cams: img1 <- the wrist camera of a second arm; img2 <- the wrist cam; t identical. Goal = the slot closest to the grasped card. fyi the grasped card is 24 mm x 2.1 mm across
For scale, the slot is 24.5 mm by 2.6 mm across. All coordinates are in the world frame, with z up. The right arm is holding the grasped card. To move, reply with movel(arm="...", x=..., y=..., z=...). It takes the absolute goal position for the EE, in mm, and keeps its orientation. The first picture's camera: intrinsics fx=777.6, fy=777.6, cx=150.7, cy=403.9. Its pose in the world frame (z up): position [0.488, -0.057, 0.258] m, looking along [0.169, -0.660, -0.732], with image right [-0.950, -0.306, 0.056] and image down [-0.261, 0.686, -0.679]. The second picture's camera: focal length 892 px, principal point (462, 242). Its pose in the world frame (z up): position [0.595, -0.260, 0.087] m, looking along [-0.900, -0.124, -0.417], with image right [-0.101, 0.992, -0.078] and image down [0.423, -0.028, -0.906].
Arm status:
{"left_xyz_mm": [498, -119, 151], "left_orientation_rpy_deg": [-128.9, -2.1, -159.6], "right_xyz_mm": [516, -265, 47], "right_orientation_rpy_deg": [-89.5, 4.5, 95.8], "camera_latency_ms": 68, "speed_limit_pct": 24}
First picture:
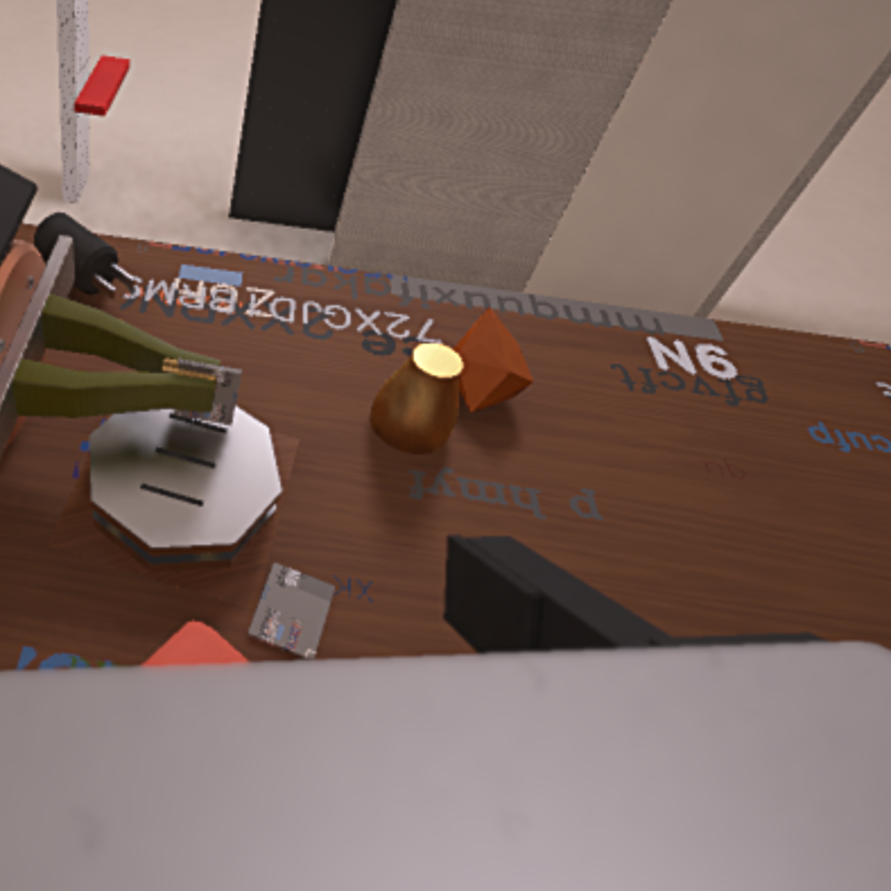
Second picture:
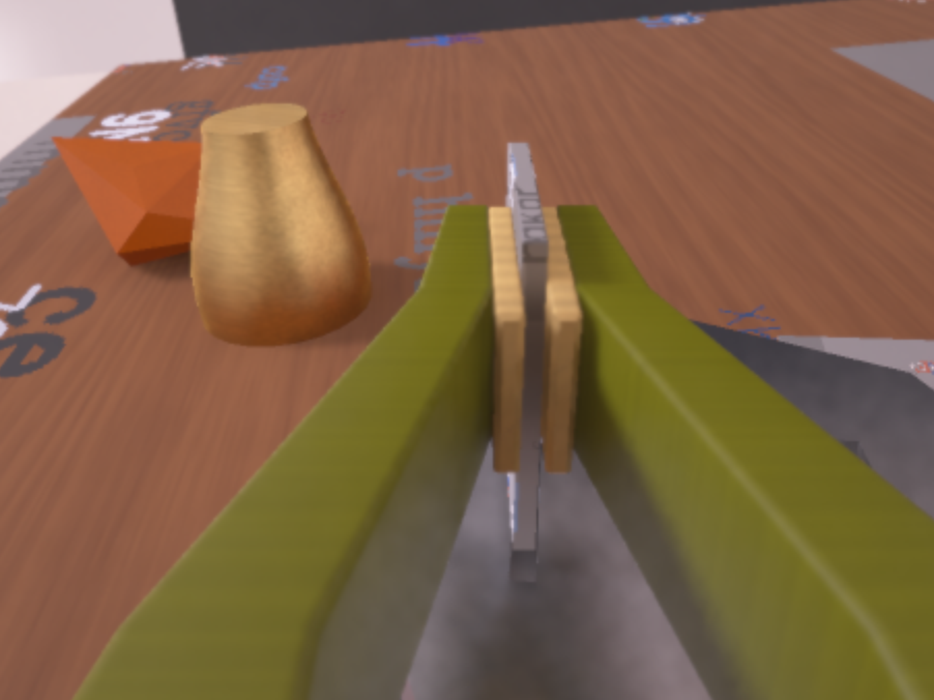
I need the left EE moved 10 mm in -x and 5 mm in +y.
movel(arm="left", x=488, y=-114, z=151)
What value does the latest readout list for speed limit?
24%
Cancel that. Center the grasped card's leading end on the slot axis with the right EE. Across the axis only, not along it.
movel(arm="right", x=517, y=-264, z=47)
